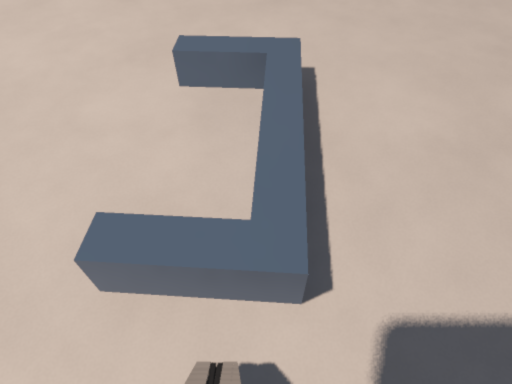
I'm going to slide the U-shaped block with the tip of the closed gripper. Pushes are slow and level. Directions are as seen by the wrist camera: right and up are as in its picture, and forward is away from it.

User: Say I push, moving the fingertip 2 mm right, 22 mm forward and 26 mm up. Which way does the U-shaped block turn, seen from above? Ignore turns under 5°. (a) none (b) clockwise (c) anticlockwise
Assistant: a
